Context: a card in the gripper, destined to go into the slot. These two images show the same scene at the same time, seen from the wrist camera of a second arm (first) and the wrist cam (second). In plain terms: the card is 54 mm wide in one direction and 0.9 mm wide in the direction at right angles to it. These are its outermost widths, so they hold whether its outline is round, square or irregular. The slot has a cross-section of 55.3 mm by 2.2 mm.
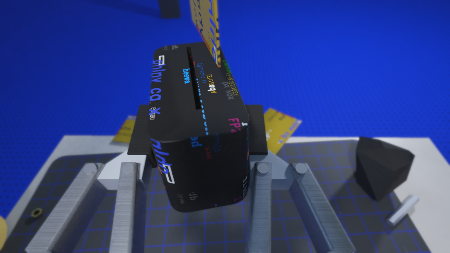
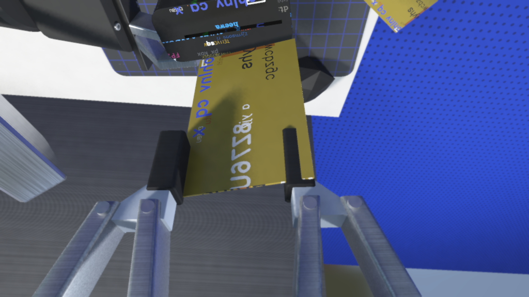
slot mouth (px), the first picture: x=192, y=72
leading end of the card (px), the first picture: x=203, y=39
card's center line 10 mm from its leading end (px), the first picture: x=201, y=14
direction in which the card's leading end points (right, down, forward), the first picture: [0.04, 0.76, 0.65]
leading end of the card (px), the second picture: x=246, y=50
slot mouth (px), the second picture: x=232, y=29
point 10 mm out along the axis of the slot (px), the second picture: x=231, y=40
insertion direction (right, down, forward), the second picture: [-0.02, -0.80, 0.60]
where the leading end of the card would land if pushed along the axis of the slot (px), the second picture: x=246, y=38
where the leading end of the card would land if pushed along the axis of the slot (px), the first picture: x=206, y=63

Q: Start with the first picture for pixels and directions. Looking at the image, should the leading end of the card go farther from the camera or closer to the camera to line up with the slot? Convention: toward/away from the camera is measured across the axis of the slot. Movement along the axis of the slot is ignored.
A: closer

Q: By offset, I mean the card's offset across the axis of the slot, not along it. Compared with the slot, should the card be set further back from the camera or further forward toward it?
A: Further forward

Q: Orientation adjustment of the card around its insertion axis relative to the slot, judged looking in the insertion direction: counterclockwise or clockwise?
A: clockwise

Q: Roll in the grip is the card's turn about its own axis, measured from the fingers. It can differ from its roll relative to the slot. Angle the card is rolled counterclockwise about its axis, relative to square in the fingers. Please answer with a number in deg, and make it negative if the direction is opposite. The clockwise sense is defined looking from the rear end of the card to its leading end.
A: 14
